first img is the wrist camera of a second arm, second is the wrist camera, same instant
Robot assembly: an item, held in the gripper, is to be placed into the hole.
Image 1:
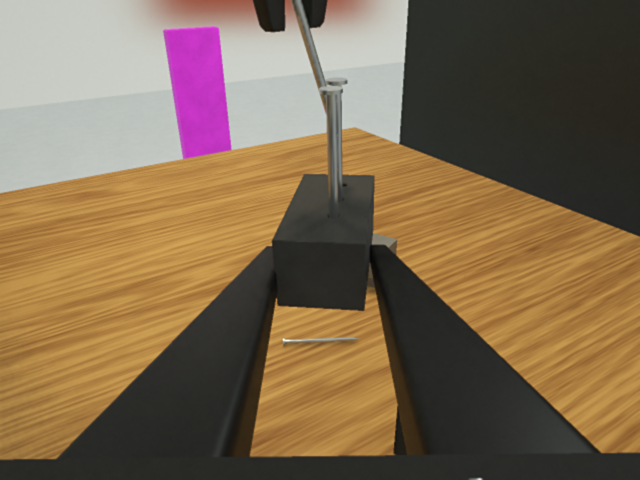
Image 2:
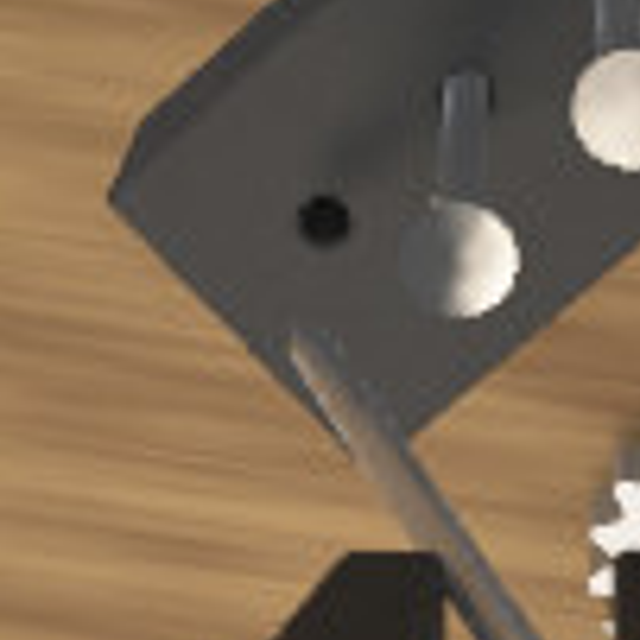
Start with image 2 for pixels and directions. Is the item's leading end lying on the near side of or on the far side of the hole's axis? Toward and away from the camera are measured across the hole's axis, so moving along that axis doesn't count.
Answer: far side
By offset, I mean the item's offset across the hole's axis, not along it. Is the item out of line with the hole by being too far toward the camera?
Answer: No
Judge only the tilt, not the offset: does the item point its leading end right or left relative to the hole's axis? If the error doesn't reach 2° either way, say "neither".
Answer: left
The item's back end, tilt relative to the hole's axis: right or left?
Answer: right
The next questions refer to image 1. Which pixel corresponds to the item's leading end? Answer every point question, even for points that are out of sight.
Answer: [339, 142]
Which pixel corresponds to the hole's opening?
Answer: [342, 184]
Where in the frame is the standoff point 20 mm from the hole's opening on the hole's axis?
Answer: [341, 122]
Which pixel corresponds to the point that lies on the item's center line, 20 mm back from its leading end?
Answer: [320, 81]
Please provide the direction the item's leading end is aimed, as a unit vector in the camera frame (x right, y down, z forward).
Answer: [0.28, 0.76, 0.59]
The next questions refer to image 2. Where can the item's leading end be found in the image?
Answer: [296, 323]
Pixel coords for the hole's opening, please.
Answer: [324, 222]
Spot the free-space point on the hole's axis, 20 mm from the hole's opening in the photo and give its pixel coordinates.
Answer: [305, 320]
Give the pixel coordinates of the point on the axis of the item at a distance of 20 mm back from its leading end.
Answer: [384, 454]
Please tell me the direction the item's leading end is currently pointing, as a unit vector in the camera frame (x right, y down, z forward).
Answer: [-0.28, -0.43, 0.86]
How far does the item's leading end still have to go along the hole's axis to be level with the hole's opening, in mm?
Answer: 13.0 mm
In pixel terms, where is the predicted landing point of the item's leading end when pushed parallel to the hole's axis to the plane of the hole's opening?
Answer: [309, 259]
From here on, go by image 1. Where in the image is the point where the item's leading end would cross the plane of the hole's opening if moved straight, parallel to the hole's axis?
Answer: [339, 181]
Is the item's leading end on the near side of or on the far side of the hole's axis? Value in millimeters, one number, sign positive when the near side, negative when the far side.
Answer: -2.4
